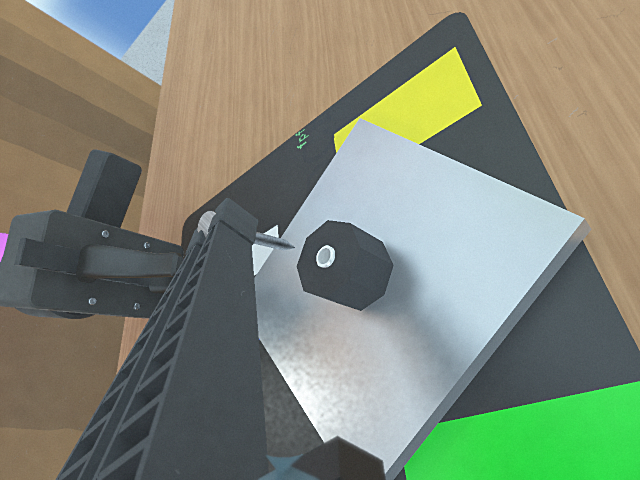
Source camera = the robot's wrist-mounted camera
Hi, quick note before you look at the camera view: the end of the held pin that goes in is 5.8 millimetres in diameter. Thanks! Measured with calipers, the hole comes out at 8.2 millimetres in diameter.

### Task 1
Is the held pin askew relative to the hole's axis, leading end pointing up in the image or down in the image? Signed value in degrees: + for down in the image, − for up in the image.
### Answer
-6
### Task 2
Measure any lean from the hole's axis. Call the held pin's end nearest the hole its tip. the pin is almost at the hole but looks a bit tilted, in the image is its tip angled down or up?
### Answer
its tip is angled up.
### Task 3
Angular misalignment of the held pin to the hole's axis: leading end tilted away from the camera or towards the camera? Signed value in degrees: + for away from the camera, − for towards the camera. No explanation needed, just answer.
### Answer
12
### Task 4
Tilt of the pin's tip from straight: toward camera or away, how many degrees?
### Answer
Away, 12°
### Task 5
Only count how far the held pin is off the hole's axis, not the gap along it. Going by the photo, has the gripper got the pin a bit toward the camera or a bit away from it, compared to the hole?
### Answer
A bit away from the camera, 23.1 mm.
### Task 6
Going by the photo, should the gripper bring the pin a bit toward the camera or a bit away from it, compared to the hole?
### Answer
A bit toward the camera, 23.1 mm.
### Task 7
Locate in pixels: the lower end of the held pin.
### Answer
(294, 247)
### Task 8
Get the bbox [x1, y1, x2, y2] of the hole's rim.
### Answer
[317, 248, 330, 264]
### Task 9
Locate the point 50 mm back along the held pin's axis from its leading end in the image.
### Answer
(223, 229)
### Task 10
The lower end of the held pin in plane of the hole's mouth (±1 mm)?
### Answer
yes
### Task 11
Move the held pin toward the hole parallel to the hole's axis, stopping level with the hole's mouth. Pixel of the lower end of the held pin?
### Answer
(294, 247)
